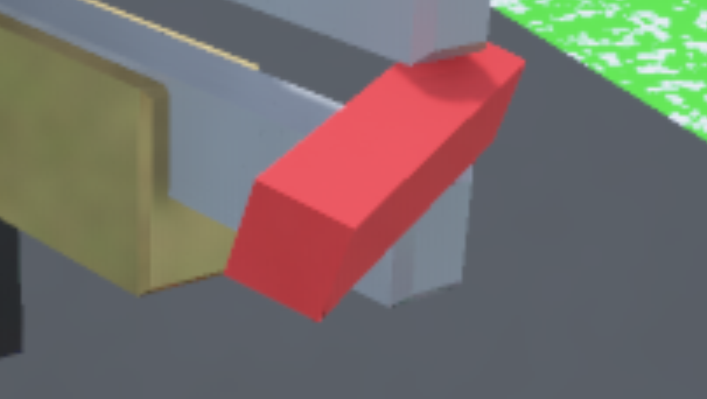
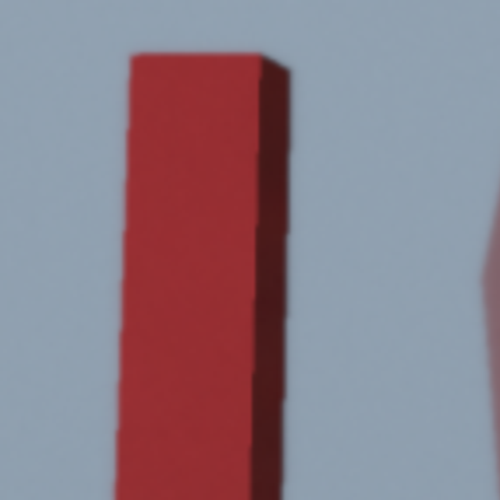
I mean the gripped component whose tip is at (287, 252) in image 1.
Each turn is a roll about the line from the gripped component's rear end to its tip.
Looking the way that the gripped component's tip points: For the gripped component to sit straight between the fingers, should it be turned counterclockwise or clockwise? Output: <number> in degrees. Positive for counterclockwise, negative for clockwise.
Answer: -17

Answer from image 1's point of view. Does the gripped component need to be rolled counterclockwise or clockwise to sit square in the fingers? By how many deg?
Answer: 17 degrees counterclockwise

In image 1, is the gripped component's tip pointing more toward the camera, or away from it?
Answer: toward

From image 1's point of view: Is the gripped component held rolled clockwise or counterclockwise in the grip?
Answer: clockwise

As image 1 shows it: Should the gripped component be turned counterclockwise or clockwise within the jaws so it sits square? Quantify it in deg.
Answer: 17 degrees counterclockwise
